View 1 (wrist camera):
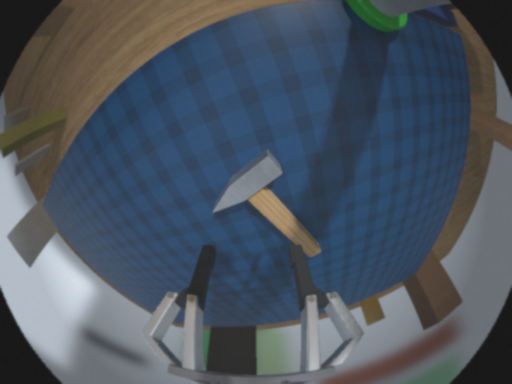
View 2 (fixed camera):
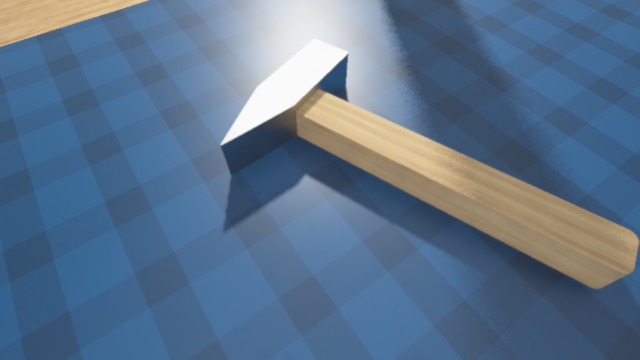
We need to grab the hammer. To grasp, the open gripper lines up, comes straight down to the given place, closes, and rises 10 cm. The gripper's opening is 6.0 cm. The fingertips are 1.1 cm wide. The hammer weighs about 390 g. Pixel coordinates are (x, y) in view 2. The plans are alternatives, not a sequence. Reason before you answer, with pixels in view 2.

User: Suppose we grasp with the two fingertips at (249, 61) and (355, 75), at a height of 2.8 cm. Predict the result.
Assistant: Way in: clear.
Between the pads: nothing. They close 0.3 cm short of it.
Answer: The fingers miss it, and close on air.

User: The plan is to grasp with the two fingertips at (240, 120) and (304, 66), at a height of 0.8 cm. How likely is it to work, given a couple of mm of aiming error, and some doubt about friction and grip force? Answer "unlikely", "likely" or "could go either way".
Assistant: Way in: a finger hits the hammer at (311, 46).
Answer: unlikely

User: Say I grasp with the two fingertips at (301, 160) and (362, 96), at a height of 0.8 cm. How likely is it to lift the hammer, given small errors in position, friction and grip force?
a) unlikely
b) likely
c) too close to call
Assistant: Way in: clear.
The fingers overlap it by 1.1 cm from their tips.
Width at the pads: 2.1 cm
Once gripped, the pads press on it head-on.
Weight: about 390 g
Center of mass: (307, 104), 2.0 cm horizontally from the middle of where it's gripped
The pads can hold that.
Answer: b

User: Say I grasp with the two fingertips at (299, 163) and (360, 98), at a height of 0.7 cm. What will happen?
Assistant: Way in: clear.
The fingers overlap it by 1.1 cm from their tips.
Width at the pads: 2.1 cm
Once gripped, the pads press on it head-on.
Weight: about 390 g
Center of mass: (307, 104), 2.1 cm horizontally from the middle of where it's gripped
The pads can hold that.
Answer: It's held firmly, and lifts cleanly.
